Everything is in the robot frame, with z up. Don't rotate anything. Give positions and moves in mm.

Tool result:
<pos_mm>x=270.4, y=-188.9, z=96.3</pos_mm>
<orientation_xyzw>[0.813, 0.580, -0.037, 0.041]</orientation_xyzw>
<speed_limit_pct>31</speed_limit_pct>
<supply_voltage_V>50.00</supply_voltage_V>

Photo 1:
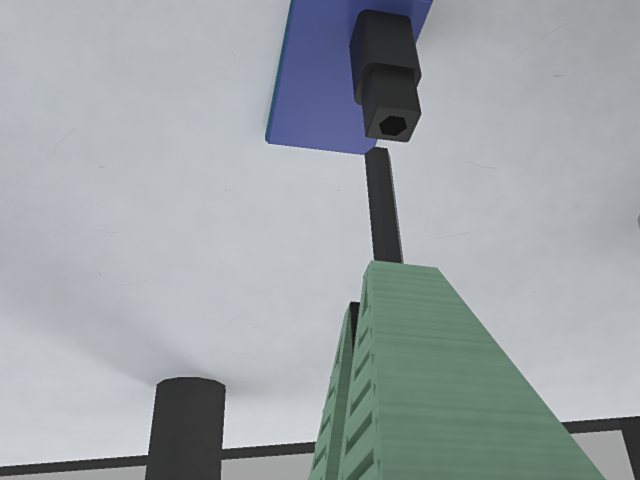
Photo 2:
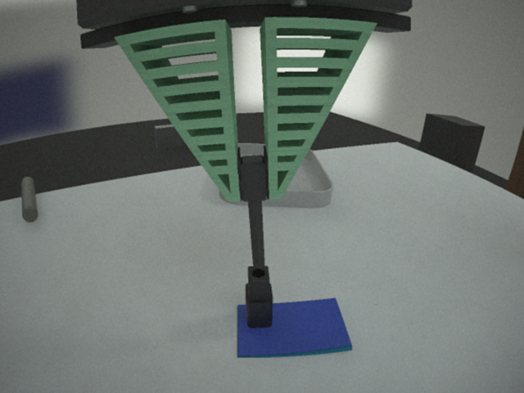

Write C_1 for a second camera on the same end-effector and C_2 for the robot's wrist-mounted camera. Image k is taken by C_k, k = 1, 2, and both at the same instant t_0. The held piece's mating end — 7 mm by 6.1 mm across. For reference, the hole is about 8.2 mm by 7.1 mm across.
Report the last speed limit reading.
31%
